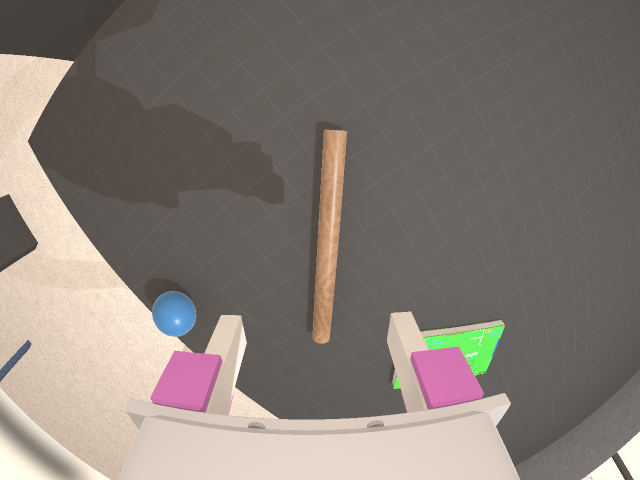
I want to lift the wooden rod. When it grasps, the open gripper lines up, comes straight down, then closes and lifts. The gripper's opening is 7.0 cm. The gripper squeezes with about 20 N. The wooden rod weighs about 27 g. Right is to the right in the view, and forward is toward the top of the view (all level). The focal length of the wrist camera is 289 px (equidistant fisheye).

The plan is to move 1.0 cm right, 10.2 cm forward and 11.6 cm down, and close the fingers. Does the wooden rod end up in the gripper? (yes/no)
no

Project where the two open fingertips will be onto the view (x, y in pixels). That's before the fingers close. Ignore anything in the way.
(281, 112) and (374, 112)

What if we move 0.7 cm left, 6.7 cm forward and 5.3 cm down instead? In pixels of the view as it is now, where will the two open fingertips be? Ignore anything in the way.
(241, 171) and (365, 168)

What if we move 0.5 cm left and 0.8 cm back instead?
(237, 341) and (377, 340)
